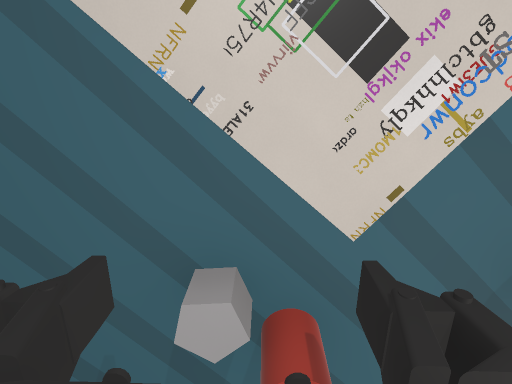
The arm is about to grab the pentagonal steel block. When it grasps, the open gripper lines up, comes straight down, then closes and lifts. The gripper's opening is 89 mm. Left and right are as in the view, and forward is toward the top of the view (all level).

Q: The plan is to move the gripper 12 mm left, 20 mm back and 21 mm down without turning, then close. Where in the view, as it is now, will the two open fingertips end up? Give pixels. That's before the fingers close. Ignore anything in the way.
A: (112, 293) and (312, 297)

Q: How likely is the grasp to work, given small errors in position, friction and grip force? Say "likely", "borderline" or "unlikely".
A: likely

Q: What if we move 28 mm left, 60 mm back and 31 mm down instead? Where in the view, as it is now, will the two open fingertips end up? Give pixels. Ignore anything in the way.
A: (102, 346) and (274, 350)

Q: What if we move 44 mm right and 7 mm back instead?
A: (231, 301) and (479, 306)
